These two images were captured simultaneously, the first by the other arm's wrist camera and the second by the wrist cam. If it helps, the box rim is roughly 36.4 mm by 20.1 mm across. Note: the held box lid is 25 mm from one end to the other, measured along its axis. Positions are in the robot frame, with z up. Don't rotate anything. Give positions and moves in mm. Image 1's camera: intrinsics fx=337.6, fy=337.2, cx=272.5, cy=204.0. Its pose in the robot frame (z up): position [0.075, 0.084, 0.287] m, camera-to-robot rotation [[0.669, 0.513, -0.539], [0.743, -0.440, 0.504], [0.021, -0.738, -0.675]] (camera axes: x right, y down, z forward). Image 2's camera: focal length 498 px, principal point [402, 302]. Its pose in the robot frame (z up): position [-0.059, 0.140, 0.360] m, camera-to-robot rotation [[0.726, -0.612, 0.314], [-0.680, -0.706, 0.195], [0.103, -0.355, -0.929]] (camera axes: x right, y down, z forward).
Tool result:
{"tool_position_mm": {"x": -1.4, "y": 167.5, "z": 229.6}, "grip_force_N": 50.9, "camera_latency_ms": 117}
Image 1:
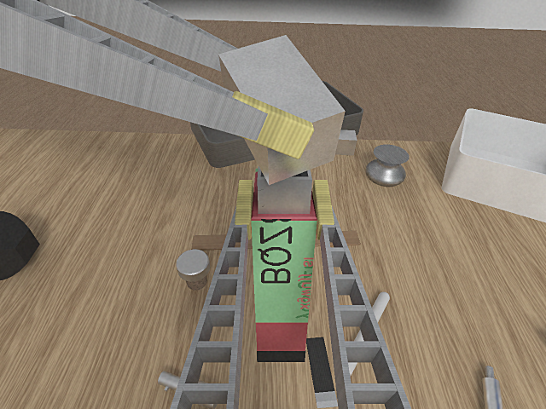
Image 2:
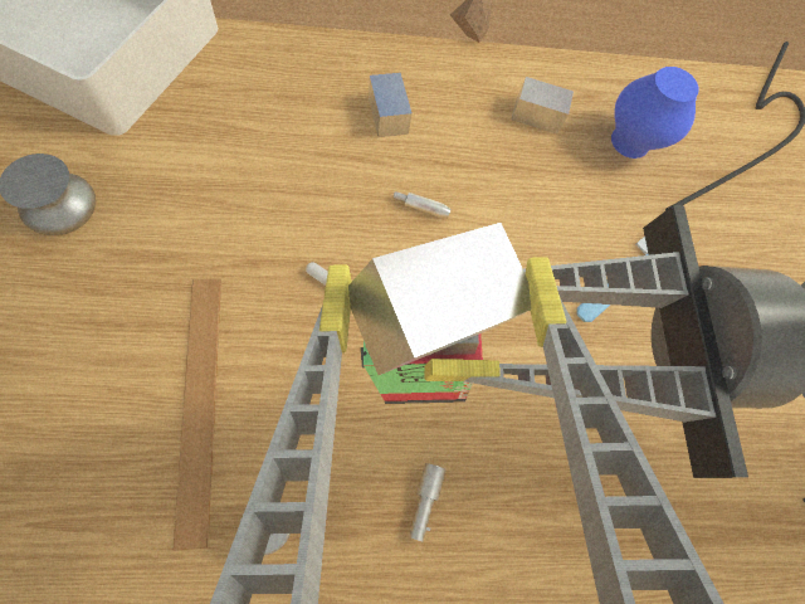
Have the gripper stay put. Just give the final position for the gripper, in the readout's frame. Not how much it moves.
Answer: {"x": -1.4, "y": 167.5, "z": 229.6}
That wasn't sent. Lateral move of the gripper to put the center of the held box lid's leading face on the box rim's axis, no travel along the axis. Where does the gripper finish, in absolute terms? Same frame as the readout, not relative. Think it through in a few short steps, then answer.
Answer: Now at {"x": -1.4, "y": 167.5, "z": 229.6}
Move by {"x": 1.6, "y": 2.0, "z": 0.0}
x: -1.4 + 1.6 = 0.2
y: 167.5 + 2.0 = 169.5
z: 229.6 + 0.0 = 229.6
Final answer: {"x": 0.2, "y": 169.5, "z": 229.6}
